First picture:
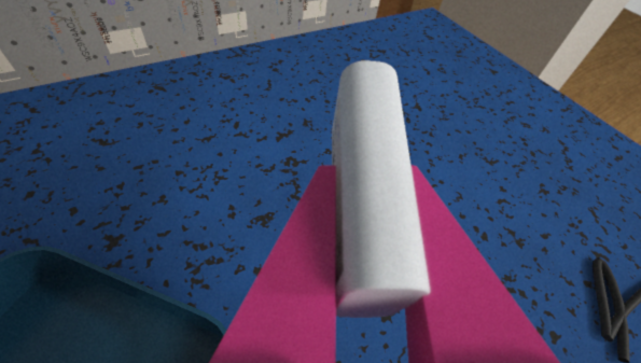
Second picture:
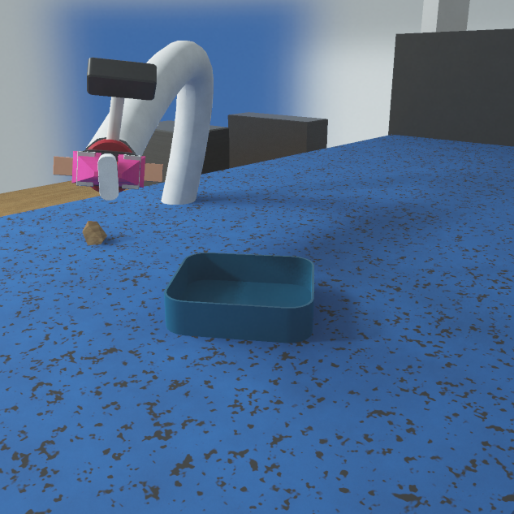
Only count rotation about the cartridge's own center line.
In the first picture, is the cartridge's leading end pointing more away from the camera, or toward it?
Away
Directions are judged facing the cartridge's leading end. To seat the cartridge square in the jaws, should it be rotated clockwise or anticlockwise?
Clockwise
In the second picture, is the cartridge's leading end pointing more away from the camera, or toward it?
Toward
